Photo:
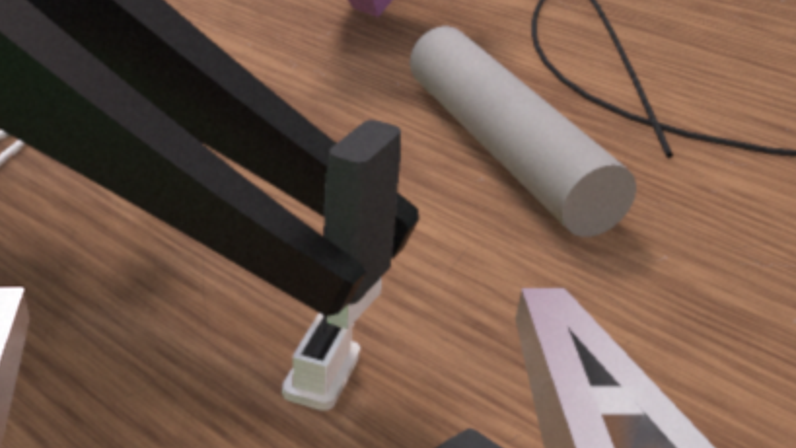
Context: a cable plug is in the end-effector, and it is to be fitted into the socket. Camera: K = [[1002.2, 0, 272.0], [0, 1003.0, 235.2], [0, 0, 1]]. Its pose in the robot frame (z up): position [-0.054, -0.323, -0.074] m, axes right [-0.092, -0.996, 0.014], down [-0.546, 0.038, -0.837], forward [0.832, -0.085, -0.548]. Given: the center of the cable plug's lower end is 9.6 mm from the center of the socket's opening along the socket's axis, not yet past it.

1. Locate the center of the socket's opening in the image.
(323, 337)
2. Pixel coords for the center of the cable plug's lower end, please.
(354, 307)
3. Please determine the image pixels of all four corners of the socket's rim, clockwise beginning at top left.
(324, 314), (346, 319), (323, 361), (299, 355)
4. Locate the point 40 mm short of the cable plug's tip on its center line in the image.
(365, 141)
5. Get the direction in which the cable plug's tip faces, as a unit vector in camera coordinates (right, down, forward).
[-0.01, 0.83, 0.56]
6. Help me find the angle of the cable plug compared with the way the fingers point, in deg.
72°
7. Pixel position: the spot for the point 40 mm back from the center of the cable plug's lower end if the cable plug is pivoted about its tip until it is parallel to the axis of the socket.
(366, 141)
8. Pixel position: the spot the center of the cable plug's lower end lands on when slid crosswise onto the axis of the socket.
(325, 302)
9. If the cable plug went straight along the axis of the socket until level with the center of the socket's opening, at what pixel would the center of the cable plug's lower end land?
(351, 342)
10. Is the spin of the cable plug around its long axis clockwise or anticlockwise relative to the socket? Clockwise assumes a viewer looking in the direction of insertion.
Clockwise
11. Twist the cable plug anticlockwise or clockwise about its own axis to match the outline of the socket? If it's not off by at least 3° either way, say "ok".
Anticlockwise
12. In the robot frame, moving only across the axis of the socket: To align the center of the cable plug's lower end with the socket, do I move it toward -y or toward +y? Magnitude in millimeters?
+y, 6 mm
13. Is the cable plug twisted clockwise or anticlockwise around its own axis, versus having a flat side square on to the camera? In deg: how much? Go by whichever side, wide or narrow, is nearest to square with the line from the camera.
Clockwise, 26°
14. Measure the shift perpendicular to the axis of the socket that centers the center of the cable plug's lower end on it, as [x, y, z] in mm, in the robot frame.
[2.5, 5.8, 0.0]
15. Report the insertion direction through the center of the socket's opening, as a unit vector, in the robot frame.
[0.00, 0.00, -1.00]
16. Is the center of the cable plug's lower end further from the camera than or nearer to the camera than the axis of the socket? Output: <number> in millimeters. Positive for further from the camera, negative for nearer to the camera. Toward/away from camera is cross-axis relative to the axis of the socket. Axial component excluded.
-1
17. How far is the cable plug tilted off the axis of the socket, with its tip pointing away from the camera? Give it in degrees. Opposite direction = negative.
1
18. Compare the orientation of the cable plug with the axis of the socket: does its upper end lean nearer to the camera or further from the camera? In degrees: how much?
Nearer, 1°
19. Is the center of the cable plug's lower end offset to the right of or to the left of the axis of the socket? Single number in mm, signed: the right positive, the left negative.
6
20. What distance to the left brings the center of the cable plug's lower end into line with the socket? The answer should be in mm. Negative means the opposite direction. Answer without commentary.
6
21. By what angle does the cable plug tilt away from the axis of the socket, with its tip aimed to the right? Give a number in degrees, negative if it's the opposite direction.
0
